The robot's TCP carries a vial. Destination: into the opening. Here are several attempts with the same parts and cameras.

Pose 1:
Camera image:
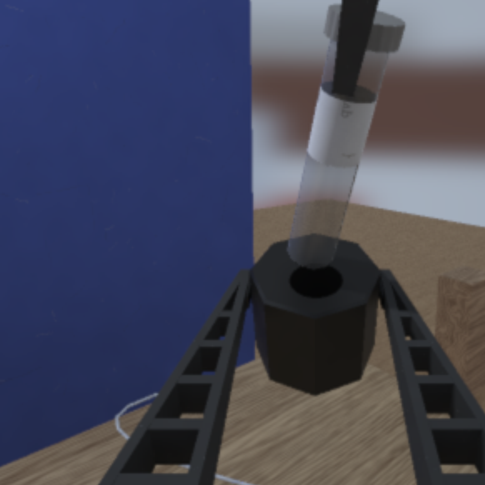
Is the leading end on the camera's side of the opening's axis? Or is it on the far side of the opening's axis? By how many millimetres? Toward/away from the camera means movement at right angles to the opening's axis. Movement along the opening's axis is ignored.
8 mm to the far side
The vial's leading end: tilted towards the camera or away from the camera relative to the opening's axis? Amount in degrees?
2.6° away
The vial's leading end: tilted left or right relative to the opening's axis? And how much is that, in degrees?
10.8° left
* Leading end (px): [310, 254]

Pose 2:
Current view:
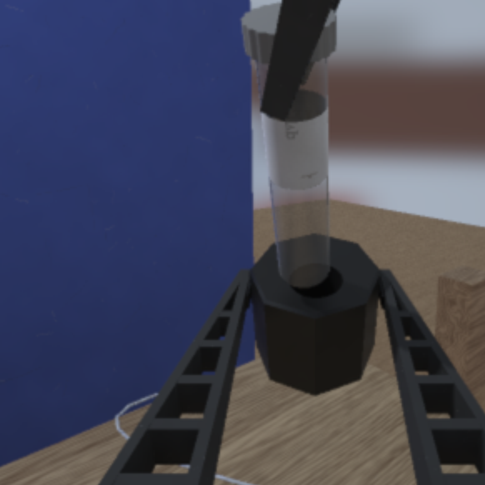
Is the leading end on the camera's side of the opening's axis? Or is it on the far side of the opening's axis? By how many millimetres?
4 mm to the camera's side
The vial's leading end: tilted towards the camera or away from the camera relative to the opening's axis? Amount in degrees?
10.0° away
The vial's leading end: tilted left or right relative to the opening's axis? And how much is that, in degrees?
1.6° right
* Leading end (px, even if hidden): [304, 269]

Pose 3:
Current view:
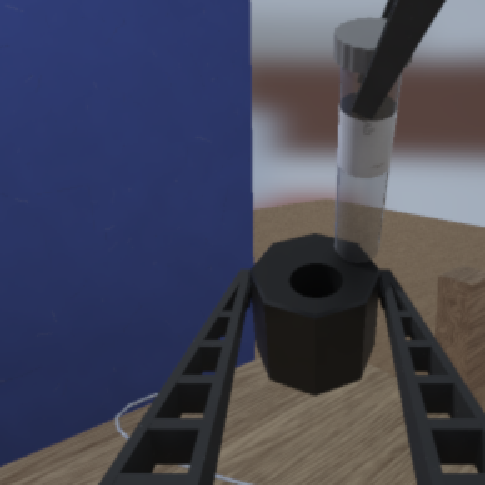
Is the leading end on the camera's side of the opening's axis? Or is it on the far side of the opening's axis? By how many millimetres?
18 mm to the far side
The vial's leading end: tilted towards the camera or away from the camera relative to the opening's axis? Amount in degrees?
11.9° away
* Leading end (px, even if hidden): [356, 247]

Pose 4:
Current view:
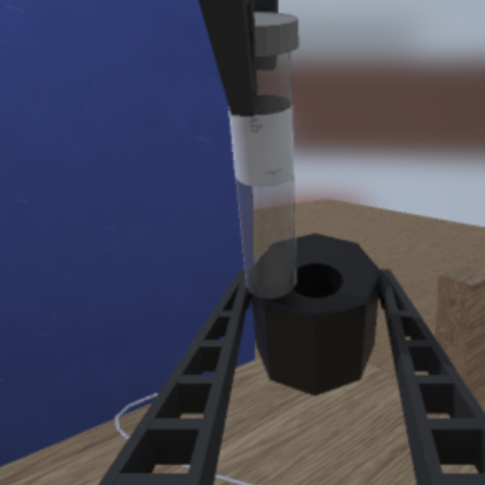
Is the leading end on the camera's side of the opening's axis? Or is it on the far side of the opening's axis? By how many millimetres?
6 mm to the camera's side
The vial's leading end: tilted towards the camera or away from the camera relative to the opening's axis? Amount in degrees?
0.0°
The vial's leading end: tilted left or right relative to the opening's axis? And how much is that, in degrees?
0.0°
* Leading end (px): [271, 283]

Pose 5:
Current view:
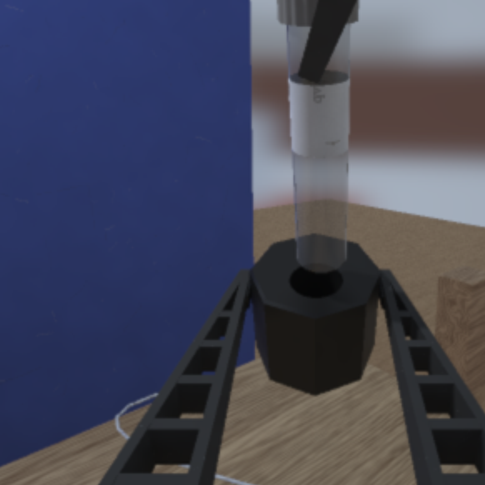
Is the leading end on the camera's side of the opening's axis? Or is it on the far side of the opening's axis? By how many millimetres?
0 mm
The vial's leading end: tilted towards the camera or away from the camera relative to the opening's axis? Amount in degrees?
1.1° towards
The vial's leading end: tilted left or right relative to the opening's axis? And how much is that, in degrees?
1.1° right
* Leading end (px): [321, 258]

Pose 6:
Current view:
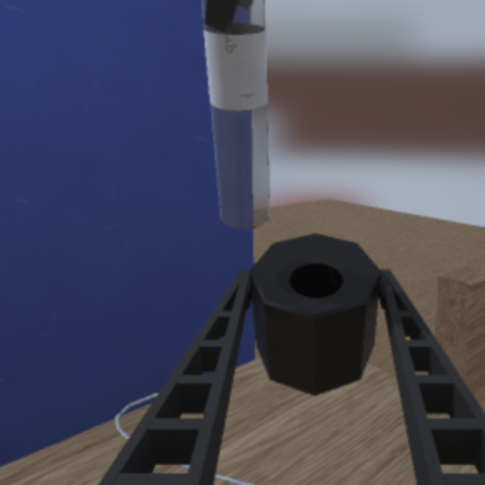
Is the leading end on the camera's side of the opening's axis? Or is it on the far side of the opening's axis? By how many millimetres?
10 mm to the far side
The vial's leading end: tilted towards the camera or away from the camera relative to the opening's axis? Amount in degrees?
0.3° away
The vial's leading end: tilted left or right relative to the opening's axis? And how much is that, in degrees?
1.6° left
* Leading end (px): [245, 217]

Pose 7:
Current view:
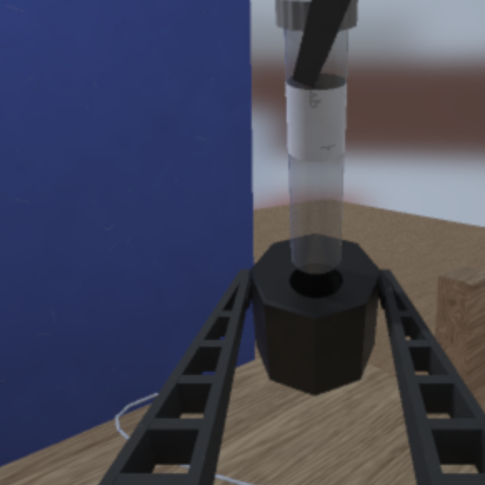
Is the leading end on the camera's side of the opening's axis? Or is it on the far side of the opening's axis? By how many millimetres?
0 mm
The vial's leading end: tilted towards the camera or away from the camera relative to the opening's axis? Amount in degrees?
0.0°
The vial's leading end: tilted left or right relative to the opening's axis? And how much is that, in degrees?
0.0°
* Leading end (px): [316, 260]

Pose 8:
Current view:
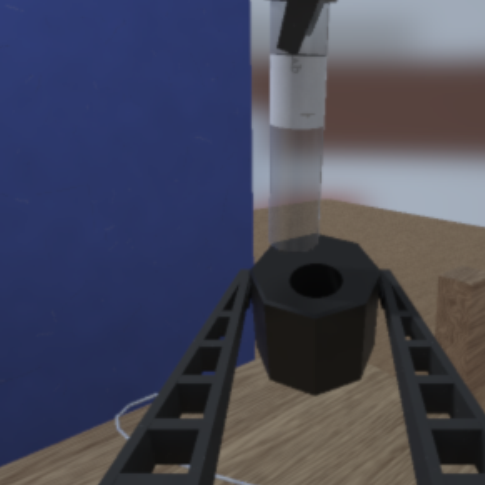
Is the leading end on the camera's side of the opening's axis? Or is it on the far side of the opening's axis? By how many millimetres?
3 mm to the far side
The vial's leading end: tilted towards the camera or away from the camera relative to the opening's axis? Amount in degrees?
10.2° towards
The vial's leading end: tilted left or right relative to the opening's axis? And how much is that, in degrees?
2.6° left
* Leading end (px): [293, 243]
